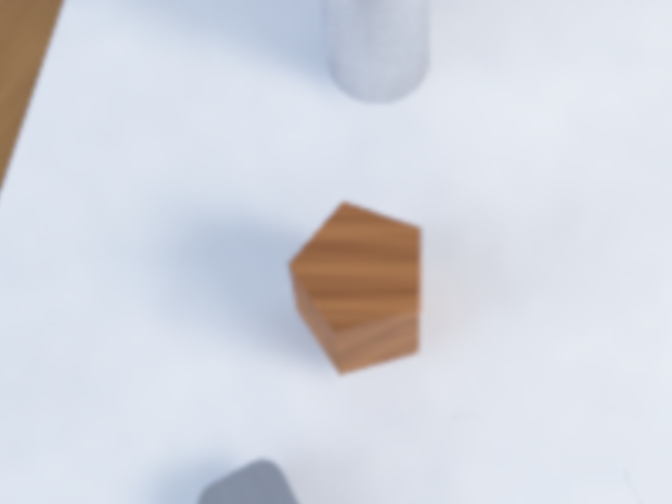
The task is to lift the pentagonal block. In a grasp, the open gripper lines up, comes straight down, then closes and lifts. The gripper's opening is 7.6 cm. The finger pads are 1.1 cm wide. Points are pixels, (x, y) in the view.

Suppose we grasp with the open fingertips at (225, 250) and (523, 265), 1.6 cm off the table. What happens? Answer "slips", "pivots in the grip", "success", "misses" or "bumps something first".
success
